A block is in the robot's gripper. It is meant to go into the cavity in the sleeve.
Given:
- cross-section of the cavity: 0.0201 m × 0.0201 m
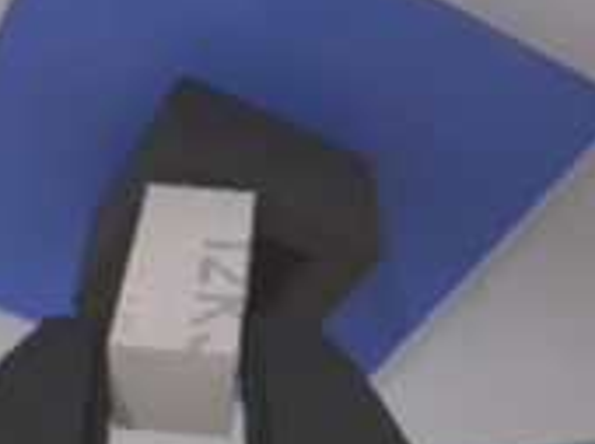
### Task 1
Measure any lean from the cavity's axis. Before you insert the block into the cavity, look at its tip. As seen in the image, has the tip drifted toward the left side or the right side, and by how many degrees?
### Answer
The right side, 3 degrees

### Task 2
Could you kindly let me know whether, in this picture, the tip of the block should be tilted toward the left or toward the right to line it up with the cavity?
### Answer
The tip should be tilted toward the left.

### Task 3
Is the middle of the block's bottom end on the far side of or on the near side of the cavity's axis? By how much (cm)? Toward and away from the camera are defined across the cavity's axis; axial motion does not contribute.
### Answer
near side, 1.31 cm

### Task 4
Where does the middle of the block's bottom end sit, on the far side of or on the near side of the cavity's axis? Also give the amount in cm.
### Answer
near side, 1.31 cm

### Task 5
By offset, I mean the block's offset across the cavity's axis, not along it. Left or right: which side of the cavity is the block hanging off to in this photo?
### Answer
left

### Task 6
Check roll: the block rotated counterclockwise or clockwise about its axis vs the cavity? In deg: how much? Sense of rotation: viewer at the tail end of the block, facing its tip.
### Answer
counterclockwise, 26°

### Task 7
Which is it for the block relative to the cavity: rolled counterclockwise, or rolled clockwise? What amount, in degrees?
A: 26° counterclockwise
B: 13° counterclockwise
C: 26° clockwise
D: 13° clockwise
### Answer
A

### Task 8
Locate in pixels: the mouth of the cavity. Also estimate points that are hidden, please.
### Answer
(223, 281)

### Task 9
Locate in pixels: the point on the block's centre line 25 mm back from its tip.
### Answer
(177, 362)

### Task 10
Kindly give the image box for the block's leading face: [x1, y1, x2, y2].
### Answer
[149, 184, 254, 271]

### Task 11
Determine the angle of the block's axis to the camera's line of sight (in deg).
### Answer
41°

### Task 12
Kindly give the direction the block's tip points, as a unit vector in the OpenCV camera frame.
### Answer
[0.06, -0.54, 0.84]

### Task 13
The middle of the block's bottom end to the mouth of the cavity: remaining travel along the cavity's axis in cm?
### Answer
0.29 cm

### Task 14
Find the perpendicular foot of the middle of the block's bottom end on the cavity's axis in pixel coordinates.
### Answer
(222, 295)

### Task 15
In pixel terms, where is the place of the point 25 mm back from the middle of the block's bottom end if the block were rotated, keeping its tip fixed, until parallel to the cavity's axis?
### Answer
(186, 366)

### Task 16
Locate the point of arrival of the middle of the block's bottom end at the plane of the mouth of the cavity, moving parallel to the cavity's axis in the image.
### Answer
(201, 215)
